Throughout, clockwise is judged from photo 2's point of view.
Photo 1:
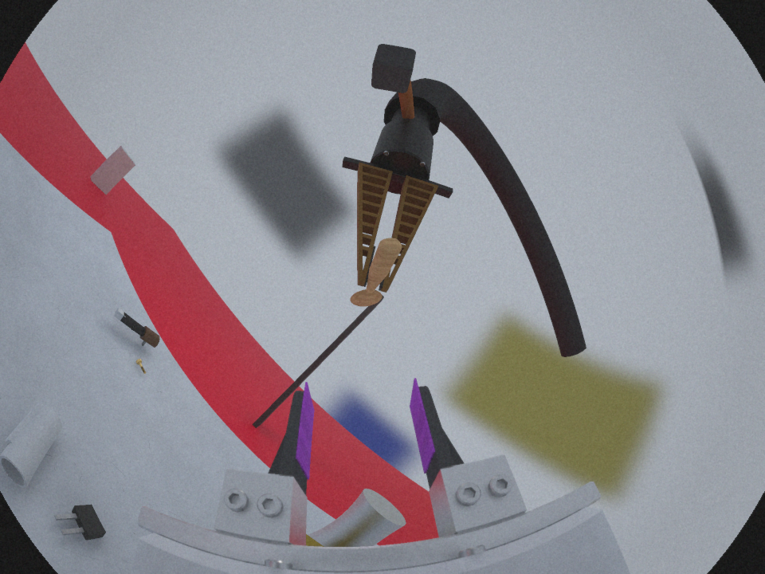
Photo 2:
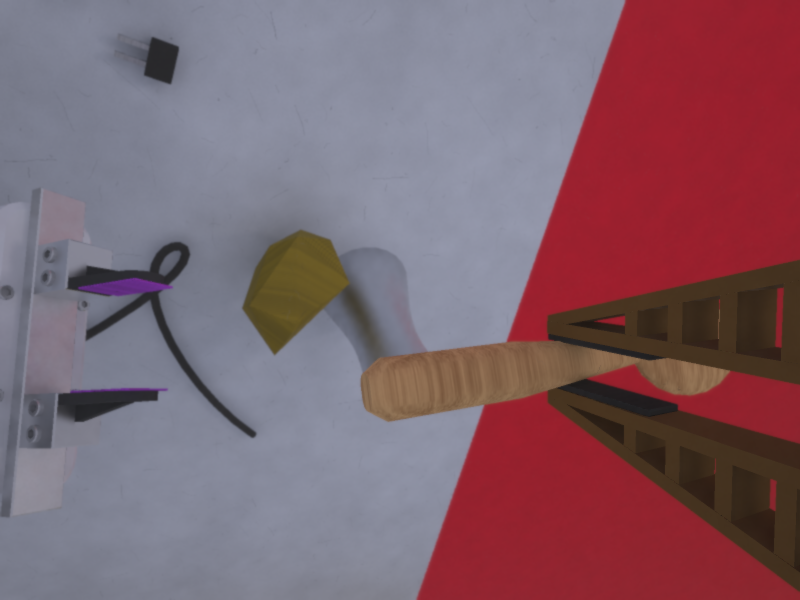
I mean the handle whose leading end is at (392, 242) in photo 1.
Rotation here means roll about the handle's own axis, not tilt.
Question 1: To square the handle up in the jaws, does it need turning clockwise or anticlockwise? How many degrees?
Clockwise, 15°
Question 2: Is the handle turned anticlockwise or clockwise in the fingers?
Anticlockwise
